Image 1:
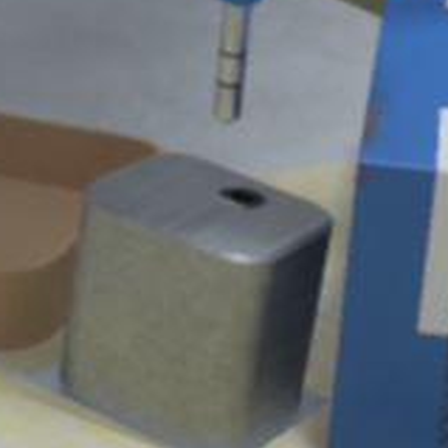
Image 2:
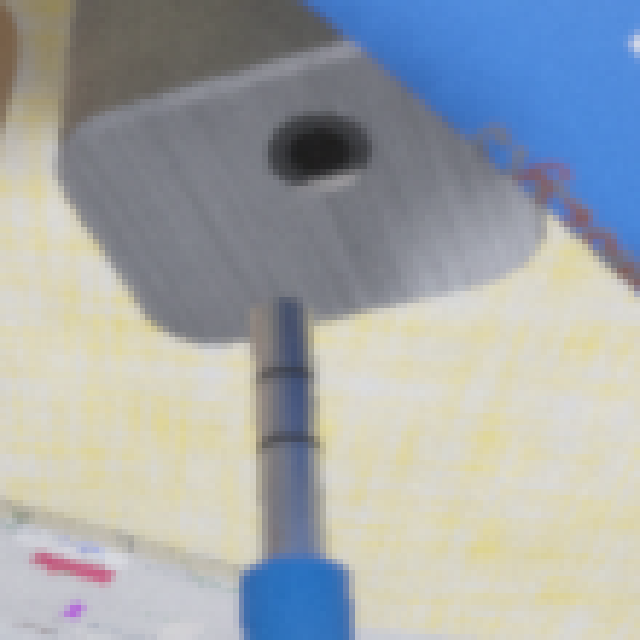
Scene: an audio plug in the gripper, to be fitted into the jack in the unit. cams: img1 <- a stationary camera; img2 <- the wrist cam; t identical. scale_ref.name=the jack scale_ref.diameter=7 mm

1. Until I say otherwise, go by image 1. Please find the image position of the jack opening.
(242, 197)
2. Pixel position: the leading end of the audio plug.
(226, 118)
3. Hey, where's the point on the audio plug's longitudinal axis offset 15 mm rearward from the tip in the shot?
(232, 58)
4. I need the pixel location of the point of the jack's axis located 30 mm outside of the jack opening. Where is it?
(262, 77)
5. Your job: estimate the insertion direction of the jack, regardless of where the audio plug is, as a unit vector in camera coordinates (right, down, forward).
[-0.14, 0.92, 0.37]
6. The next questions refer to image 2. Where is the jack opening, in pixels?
(319, 152)
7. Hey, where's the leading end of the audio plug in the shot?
(280, 309)
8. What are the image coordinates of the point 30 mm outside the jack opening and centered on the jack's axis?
(337, 369)
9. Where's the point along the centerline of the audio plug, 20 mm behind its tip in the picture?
(290, 481)
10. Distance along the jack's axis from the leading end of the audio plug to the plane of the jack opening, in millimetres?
18.6 mm
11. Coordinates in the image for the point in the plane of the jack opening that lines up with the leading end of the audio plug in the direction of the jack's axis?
(274, 182)
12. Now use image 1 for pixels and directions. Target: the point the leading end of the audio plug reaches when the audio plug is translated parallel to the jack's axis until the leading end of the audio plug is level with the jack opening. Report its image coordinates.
(214, 191)
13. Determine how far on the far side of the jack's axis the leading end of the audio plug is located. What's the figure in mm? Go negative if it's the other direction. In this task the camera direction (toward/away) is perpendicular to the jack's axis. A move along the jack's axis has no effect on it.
+0.7
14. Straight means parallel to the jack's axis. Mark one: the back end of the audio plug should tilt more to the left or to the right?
right
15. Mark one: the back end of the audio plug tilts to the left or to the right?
left
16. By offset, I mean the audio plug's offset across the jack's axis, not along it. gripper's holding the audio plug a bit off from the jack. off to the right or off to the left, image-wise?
to the left
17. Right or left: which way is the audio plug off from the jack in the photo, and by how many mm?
Left, 6.5 mm
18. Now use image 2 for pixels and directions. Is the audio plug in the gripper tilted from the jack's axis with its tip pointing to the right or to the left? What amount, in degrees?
0 degrees
